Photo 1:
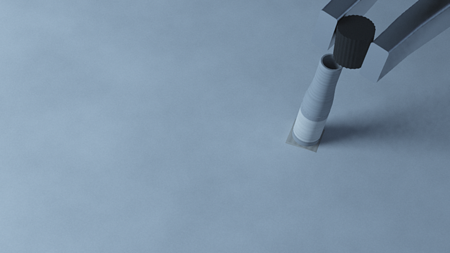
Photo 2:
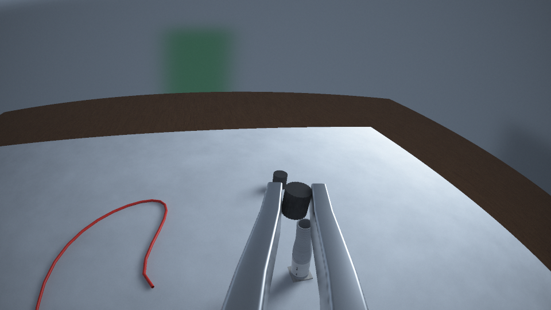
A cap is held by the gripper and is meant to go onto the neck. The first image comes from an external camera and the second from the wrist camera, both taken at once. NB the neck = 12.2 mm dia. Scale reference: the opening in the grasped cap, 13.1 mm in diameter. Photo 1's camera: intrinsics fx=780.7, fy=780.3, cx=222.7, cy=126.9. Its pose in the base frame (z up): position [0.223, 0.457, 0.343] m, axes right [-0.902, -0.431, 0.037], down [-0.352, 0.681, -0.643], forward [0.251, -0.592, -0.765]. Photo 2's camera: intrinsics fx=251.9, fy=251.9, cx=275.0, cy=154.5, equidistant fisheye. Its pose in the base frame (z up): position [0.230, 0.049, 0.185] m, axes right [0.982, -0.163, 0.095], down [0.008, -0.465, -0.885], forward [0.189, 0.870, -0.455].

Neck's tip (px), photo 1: [331, 62]
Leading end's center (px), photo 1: [351, 56]
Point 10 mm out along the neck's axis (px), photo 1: [336, 48]
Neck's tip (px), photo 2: [305, 223]
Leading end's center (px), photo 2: [293, 211]
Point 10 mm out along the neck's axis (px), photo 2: [306, 213]
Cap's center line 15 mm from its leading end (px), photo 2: [297, 194]
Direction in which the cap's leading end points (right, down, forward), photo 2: [-0.14, 0.88, 0.45]
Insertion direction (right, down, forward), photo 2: [0.00, 0.88, 0.48]
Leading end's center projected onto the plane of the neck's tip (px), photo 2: [293, 223]
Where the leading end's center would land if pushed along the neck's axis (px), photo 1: [345, 71]
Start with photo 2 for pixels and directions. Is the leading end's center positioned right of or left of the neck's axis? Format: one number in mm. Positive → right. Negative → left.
-8.7
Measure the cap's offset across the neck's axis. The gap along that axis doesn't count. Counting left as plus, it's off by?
8.7 mm
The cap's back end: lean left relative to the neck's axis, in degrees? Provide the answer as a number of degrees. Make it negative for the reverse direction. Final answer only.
-8
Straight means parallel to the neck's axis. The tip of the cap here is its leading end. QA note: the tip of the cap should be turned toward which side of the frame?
Right
